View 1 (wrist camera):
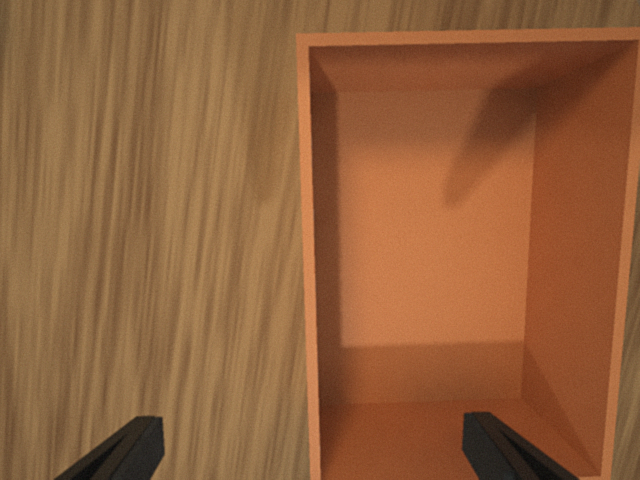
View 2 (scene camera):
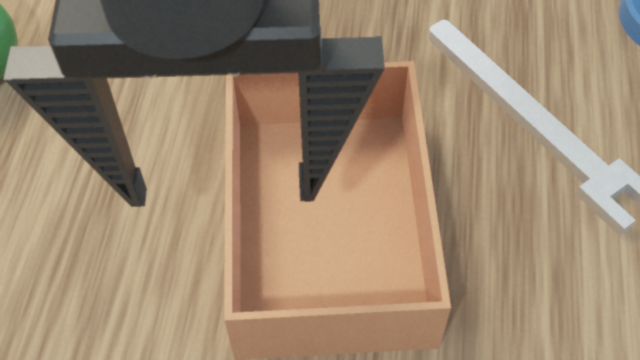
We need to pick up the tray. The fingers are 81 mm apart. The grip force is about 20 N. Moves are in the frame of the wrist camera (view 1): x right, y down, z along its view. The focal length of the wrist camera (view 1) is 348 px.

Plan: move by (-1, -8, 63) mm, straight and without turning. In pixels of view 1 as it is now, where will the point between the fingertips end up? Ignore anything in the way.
(314, 338)

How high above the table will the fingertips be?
31 mm

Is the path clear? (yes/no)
yes

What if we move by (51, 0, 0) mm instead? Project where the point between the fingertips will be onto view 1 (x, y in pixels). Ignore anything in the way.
(502, 432)

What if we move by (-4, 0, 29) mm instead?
(303, 387)

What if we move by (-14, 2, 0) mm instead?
(262, 439)

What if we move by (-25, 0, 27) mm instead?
(243, 390)

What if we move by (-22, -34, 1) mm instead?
(233, 308)

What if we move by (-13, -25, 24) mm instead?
(276, 321)

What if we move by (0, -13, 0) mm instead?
(314, 383)
